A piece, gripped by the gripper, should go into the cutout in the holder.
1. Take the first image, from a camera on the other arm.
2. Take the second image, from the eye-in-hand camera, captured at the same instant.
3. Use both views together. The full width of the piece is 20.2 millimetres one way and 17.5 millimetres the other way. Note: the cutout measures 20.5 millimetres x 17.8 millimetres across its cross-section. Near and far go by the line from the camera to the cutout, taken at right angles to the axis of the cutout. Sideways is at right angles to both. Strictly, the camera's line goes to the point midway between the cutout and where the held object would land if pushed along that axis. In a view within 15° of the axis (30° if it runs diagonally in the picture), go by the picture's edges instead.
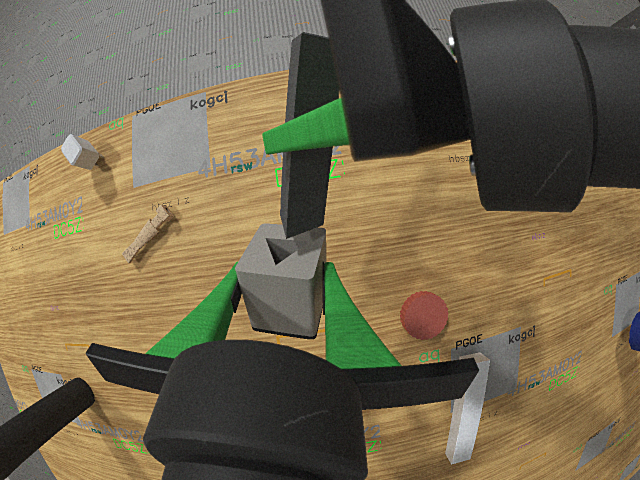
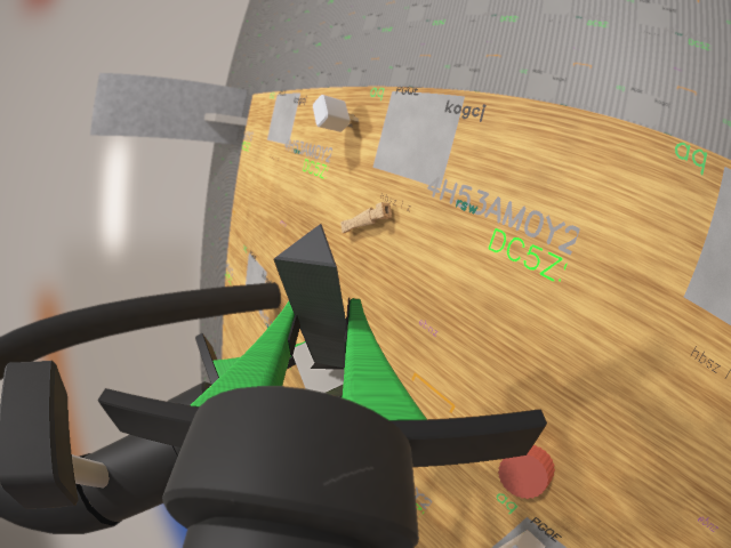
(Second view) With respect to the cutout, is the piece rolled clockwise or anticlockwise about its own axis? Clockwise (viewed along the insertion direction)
clockwise
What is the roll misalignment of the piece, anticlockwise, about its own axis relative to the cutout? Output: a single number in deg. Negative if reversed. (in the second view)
-7
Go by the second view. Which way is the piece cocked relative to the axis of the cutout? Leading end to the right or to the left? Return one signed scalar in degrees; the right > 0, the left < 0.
-5
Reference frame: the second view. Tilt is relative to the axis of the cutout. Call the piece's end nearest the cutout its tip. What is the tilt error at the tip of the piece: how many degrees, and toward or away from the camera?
6° away from the camera
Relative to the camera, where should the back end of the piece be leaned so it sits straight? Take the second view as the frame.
Away from the camera
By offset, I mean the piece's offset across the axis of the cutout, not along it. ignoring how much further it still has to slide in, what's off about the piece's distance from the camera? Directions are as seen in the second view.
it's too close
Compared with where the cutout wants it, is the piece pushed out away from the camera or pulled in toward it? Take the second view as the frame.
Pulled in
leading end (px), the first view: (296, 227)
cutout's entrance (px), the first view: (283, 247)
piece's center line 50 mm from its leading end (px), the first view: (306, 104)
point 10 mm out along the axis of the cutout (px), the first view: (281, 228)
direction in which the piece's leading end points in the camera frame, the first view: [-0.10, 0.85, 0.52]
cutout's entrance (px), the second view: (330, 358)
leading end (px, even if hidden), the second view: (337, 356)
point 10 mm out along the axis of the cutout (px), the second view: (325, 349)
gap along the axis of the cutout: 8.6 mm
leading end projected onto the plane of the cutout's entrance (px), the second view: (341, 364)
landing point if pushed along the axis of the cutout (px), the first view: (297, 243)
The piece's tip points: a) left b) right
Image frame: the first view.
a
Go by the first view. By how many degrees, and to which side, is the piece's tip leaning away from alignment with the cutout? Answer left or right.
7 degrees, left
